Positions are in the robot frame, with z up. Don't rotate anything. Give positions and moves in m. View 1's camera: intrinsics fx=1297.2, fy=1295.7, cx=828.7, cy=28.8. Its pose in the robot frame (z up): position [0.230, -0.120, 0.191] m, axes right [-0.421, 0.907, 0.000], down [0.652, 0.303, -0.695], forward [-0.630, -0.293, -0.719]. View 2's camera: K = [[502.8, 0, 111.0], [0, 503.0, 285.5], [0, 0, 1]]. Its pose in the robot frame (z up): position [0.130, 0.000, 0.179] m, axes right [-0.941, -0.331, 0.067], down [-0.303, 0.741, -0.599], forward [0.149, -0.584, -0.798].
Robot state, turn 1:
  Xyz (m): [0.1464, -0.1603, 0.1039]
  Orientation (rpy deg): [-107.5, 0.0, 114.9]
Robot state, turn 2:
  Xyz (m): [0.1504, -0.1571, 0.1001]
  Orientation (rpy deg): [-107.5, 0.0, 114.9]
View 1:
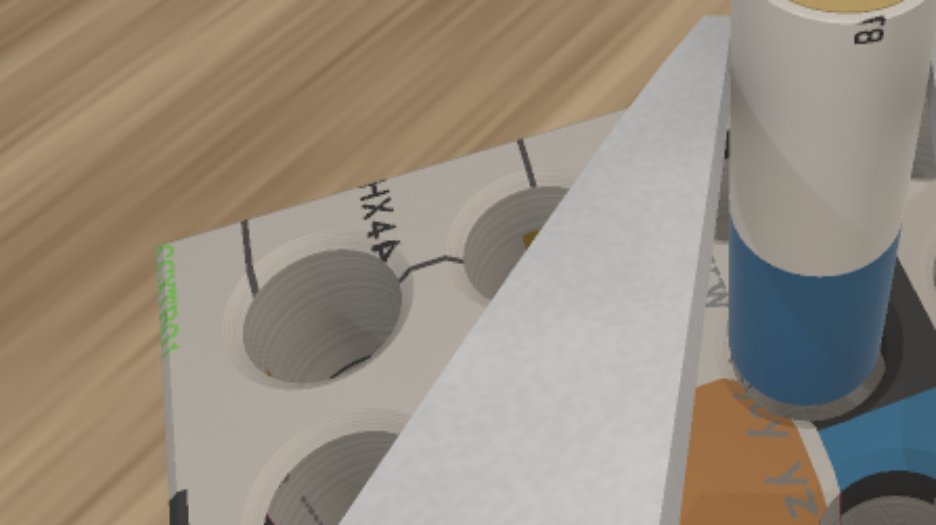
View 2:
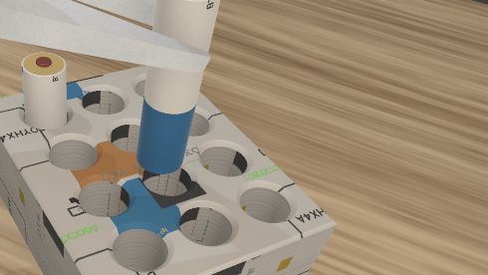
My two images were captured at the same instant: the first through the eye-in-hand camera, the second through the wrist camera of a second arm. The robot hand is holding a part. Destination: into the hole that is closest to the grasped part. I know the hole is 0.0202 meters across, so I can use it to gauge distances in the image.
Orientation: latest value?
[-107.5, 0.0, 114.9]
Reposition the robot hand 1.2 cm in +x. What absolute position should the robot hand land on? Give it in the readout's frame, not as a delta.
[0.1624, -0.1571, 0.1001]
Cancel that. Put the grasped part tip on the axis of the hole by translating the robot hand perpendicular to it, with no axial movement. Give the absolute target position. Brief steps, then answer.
Now at [0.1504, -0.1571, 0.1001]
Move by [-0.0042, -0.0015, 0.0000]
x: 0.1504 - 0.0042 = 0.1462
y: -0.1571 - 0.0015 = -0.1586
z: 0.1001 + 0.0000 = 0.1001
=> [0.1462, -0.1586, 0.1001]
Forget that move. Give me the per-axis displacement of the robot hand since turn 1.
[0.0040, 0.0032, -0.0038]
